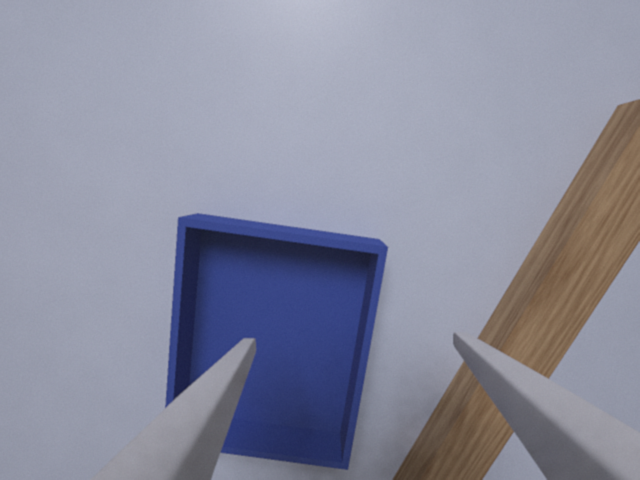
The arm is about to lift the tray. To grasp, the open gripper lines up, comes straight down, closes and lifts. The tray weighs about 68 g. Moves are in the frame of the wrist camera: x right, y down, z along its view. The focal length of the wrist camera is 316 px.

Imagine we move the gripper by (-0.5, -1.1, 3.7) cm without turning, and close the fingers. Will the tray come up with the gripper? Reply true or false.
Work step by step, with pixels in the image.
Open fingertips: (260, 300) and (413, 295)
Their height above the table: 1.3 cm
Way in: clear.
The fingers overlap it by 1.1 cm from their tips.
Width at the pads: 0.4 cm
Once gripped, the pads press on it head-on.
Weight: about 68 g
Center of mass: (273, 336), 5.9 cm horizontally from the middle of where it's gripped
The pads can hold that.
Answer: true
